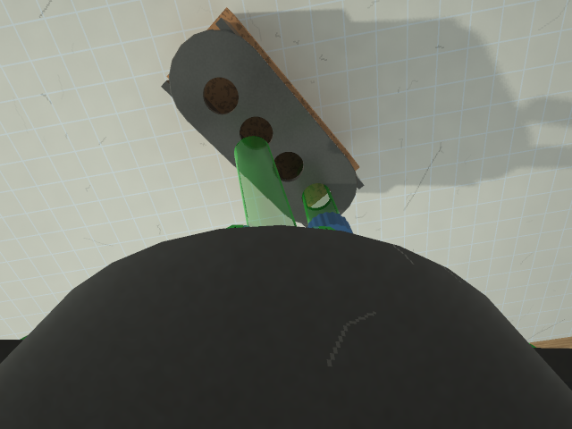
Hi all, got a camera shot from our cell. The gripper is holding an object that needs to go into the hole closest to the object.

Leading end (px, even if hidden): (251, 151)
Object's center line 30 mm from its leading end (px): (265, 202)
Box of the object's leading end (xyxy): [235, 136, 267, 164]
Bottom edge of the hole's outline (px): (256, 150)
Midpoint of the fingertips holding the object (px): (280, 234)
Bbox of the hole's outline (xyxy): [239, 116, 272, 150]
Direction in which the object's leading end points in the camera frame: [-0.20, -0.66, 0.73]
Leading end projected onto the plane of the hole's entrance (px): (253, 138)

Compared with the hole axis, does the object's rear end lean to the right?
Yes

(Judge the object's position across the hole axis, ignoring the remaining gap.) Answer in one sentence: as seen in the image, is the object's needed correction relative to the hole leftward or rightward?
Its needed correction is rightward.

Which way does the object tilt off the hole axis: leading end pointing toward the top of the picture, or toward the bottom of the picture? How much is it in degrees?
Up, 14 degrees

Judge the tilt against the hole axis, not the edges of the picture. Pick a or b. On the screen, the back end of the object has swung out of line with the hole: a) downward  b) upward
a

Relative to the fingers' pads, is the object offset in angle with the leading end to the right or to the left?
Left

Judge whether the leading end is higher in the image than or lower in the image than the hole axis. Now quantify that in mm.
Lower, 2.1 mm

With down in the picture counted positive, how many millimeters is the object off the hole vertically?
2.1 mm
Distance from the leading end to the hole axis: 2.3 mm
